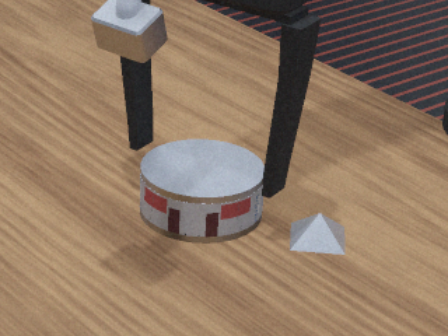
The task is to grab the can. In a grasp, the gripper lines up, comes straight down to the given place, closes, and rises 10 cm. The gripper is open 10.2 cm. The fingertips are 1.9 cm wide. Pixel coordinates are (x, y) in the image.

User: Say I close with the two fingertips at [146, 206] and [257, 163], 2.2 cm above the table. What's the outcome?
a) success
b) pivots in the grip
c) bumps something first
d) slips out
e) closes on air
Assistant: a
